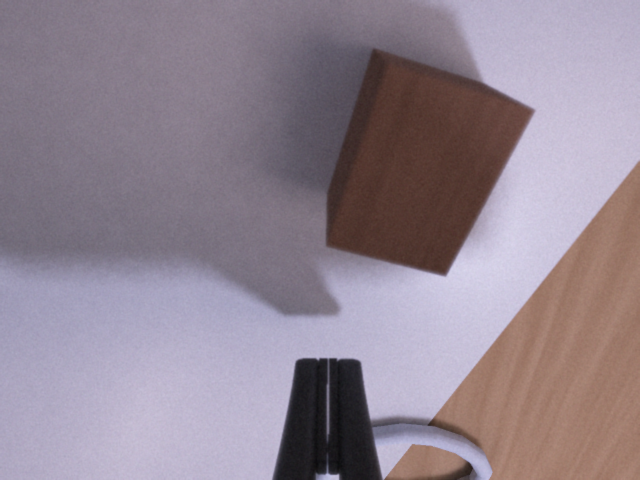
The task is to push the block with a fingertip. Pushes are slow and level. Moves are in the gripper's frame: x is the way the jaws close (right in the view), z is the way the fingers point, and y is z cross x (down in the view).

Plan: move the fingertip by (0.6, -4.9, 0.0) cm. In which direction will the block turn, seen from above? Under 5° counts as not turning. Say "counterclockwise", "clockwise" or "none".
clockwise

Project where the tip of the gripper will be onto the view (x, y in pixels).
(355, 201)

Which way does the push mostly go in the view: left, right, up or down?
up

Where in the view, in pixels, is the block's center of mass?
(409, 160)

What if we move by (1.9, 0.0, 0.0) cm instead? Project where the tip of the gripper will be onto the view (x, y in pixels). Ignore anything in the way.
(398, 364)
